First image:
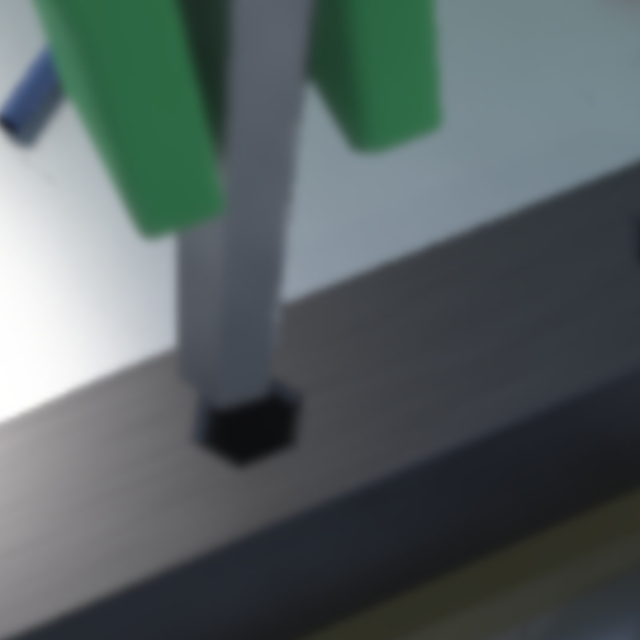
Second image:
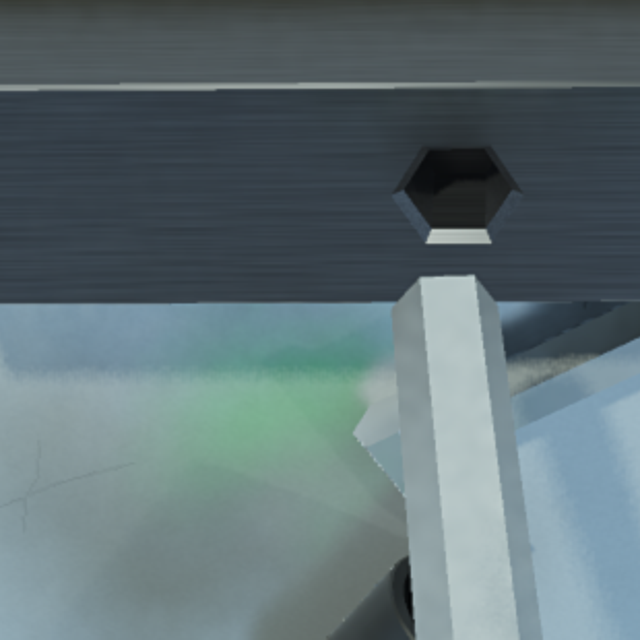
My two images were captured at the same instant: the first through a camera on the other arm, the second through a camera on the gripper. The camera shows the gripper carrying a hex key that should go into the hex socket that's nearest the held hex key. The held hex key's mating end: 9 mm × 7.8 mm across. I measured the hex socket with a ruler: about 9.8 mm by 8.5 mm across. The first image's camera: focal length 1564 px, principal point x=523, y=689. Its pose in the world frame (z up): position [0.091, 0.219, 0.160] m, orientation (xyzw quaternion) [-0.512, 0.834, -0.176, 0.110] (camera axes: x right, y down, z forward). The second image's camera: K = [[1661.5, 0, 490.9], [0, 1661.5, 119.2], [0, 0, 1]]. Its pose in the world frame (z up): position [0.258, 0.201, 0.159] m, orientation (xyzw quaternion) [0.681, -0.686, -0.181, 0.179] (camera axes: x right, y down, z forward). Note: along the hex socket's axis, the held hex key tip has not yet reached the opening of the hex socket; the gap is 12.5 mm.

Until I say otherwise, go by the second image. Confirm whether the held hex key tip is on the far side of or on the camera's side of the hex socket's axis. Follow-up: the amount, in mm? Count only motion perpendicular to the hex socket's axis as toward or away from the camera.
far side, 2.7 mm
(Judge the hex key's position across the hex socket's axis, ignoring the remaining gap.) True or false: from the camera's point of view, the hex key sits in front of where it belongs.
False
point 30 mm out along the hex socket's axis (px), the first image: x=185, y=202
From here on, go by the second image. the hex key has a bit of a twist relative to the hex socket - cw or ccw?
cw
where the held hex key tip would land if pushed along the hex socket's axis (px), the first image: x=249, y=443
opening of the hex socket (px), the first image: x=247, y=418
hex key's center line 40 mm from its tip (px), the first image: x=240, y=99
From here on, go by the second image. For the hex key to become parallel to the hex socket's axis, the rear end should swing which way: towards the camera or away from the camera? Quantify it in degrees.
towards, 15°
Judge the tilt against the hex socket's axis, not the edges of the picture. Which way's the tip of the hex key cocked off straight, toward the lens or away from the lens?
Toward
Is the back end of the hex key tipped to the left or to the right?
right
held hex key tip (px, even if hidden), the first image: x=226, y=364
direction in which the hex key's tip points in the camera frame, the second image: [-0.10, -0.70, 0.71]
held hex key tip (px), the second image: x=444, y=302
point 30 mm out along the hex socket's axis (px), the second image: x=449, y=411
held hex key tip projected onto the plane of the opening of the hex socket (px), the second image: x=447, y=220
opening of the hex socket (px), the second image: x=457, y=195
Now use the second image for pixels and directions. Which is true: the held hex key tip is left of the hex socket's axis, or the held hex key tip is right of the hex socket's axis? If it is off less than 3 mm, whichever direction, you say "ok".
ok
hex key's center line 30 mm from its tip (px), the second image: x=478, y=629
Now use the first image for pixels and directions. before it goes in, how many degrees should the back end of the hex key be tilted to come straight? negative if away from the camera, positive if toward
-14°
